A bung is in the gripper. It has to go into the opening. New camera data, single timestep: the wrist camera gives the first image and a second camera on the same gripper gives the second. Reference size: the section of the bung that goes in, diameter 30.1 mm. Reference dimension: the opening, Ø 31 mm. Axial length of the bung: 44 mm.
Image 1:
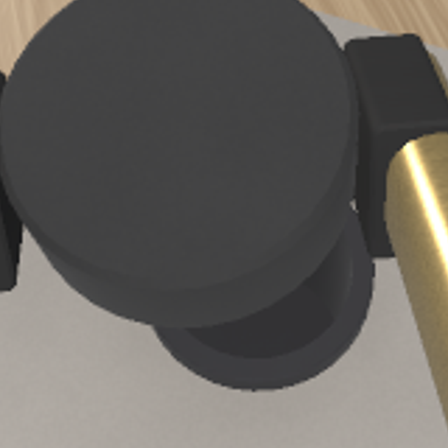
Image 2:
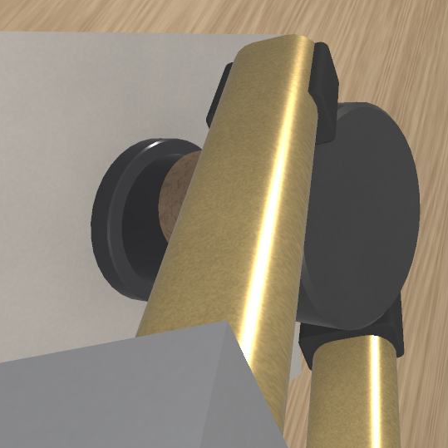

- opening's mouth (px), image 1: [255, 264]
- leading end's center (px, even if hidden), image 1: [210, 246]
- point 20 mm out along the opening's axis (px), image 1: [252, 212]
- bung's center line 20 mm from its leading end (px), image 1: [195, 193]
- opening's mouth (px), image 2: [174, 220]
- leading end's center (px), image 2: [199, 204]
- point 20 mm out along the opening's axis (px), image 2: [241, 226]
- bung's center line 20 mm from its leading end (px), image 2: [270, 208]
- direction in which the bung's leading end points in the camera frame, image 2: [-0.84, 0.01, 0.54]
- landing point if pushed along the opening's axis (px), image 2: [158, 201]
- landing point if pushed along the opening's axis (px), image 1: [214, 276]
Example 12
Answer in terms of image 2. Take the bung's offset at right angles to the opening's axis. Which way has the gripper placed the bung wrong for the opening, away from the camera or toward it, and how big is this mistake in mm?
Toward the camera, 5.5 mm.
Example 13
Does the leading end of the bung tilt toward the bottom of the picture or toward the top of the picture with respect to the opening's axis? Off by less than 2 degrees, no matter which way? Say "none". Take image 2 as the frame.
none
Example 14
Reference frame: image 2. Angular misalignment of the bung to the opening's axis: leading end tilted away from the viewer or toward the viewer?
away
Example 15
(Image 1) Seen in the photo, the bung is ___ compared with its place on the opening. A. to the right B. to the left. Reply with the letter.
B
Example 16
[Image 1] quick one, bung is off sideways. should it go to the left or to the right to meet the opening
to the right
